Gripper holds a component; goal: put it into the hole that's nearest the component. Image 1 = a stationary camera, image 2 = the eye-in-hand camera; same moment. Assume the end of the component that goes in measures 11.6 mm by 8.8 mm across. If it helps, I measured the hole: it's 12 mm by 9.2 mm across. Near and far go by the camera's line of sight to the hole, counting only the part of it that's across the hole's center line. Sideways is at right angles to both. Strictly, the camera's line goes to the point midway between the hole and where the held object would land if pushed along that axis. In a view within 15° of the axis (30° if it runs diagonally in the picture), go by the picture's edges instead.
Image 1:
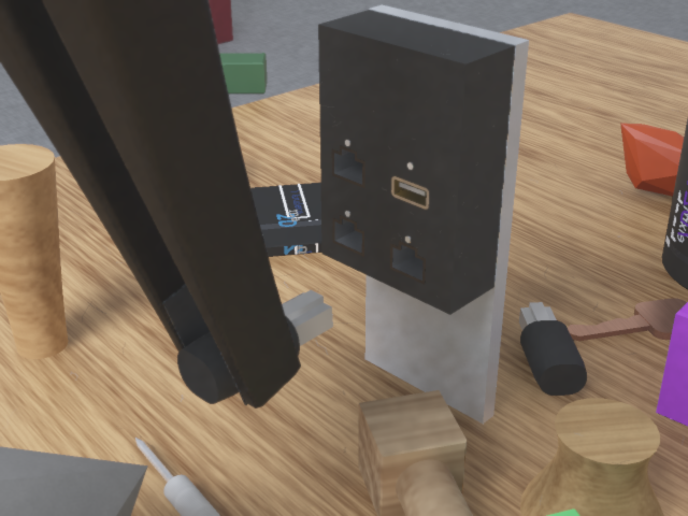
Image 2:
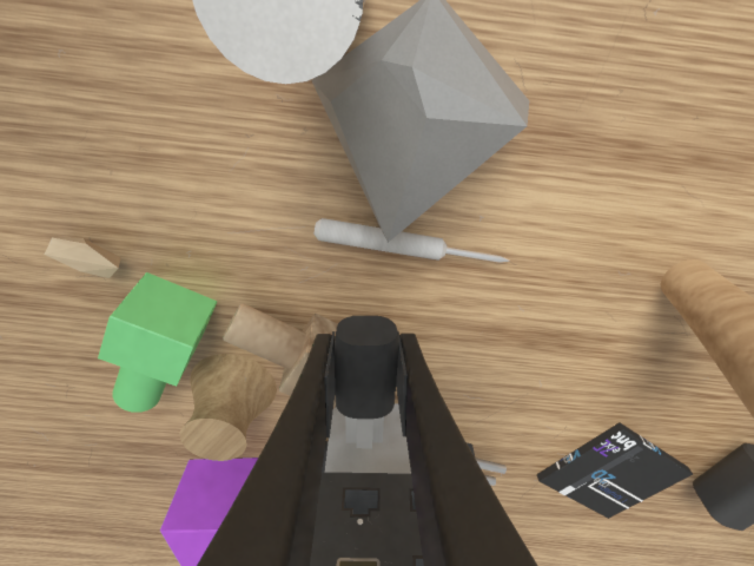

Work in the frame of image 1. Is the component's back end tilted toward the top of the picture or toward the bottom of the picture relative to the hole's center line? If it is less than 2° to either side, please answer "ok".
ok
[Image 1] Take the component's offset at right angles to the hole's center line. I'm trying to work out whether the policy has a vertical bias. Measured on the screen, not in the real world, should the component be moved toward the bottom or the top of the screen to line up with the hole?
Bottom
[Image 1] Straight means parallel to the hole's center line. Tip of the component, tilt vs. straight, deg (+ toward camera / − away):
2°
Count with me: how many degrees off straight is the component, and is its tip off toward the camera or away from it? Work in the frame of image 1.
2 degrees, toward the camera.
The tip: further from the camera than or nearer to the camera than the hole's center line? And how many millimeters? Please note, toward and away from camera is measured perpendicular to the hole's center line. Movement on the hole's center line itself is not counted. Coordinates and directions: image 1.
further, 1.0 mm
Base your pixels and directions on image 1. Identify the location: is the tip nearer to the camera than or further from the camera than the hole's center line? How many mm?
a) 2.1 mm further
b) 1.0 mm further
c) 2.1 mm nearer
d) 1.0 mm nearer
b
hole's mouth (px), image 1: x=407, y=263
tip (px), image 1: x=318, y=309
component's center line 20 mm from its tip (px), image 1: x=264, y=339
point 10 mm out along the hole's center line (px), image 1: x=385, y=276
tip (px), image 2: x=364, y=434
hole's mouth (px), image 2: x=361, y=499
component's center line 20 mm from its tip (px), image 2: x=365, y=389
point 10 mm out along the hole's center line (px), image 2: x=360, y=483
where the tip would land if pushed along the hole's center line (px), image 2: x=364, y=499
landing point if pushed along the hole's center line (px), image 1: x=404, y=262
